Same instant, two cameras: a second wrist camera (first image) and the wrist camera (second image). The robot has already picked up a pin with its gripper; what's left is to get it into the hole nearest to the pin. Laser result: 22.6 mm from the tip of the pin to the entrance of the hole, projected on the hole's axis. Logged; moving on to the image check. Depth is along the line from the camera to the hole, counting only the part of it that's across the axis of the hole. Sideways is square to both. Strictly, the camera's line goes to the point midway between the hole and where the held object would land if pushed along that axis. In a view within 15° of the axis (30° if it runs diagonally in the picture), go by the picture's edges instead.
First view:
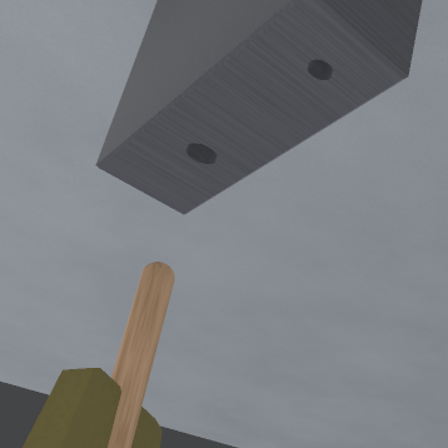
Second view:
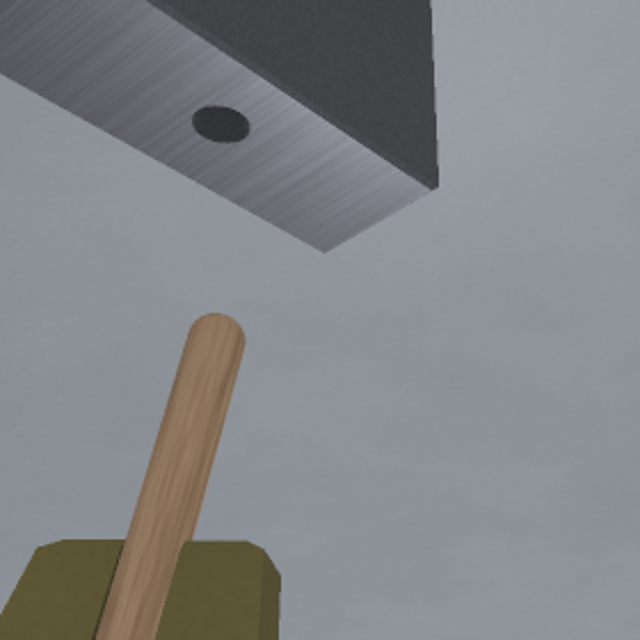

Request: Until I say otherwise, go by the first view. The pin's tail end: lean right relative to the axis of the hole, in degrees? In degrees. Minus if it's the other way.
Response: 1.4
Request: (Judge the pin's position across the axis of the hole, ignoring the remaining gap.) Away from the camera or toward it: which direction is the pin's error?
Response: Away from the camera.
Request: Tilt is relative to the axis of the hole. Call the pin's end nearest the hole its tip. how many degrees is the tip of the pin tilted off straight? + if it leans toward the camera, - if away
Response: -10.9°
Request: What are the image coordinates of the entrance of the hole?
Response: (201, 153)
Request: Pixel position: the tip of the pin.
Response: (161, 265)
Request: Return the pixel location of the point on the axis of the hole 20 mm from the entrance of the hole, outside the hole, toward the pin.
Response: (171, 250)
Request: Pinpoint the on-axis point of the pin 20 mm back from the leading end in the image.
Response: (133, 368)
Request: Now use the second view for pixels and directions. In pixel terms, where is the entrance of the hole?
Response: (221, 124)
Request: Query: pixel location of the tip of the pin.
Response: (222, 319)
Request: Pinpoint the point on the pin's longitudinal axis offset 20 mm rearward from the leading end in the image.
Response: (171, 497)
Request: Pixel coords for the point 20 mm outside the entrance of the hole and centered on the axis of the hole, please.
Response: (213, 289)
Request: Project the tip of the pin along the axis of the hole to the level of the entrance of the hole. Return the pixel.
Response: (230, 133)
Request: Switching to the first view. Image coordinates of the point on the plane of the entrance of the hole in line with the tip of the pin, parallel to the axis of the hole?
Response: (195, 155)
